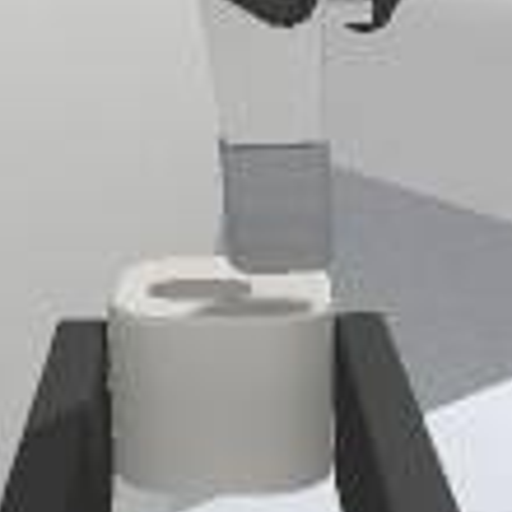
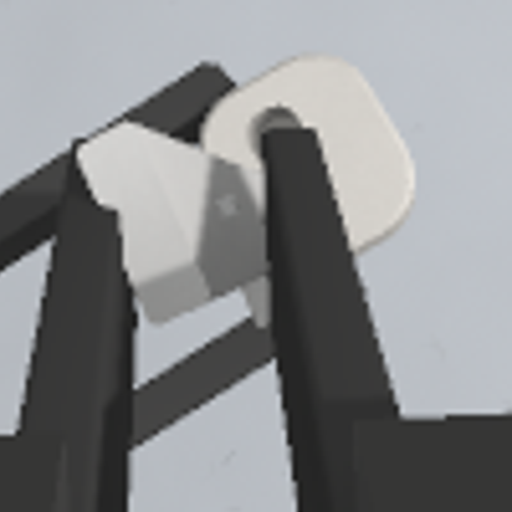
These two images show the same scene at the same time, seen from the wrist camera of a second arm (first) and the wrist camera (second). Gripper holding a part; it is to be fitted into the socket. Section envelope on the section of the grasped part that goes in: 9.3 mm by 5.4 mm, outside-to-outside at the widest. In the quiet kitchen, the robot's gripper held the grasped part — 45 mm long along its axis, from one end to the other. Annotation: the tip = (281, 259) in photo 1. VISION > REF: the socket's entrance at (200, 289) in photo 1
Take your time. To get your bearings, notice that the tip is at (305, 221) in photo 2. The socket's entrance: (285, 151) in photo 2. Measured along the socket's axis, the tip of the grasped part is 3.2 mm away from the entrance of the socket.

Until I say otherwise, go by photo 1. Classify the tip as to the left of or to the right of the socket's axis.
right
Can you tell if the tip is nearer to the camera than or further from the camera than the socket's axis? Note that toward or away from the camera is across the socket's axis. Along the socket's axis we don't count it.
nearer
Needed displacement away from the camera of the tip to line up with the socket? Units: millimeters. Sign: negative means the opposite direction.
2
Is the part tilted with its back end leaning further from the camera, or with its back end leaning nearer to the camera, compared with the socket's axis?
nearer
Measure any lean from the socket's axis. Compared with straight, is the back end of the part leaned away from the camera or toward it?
Toward the camera
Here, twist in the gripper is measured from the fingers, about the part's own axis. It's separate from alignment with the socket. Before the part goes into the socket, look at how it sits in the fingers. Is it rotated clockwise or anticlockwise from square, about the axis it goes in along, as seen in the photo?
It's rotated anticlockwise from square.
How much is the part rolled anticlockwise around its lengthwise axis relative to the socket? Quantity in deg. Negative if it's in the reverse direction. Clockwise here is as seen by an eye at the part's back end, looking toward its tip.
-4
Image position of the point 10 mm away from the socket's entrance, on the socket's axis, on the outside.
(196, 181)
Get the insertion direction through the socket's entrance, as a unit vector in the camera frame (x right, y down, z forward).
[0.04, 0.98, 0.20]
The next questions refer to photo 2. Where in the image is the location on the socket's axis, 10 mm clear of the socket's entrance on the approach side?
(275, 141)
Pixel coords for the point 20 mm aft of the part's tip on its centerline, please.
(245, 221)
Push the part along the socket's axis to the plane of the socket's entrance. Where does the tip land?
(307, 223)
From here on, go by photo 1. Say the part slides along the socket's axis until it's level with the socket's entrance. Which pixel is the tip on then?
(282, 294)
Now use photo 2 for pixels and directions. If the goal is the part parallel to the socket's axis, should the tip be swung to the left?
yes
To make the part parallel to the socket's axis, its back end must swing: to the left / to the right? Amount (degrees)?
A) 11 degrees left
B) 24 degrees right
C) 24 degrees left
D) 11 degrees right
D
